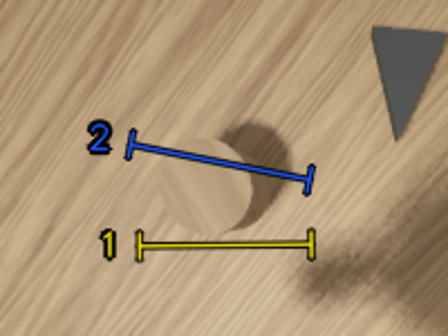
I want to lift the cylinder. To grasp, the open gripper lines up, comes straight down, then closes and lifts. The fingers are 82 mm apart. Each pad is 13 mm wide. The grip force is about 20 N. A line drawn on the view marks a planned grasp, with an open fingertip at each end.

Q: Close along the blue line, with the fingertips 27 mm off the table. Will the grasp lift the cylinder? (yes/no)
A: yes
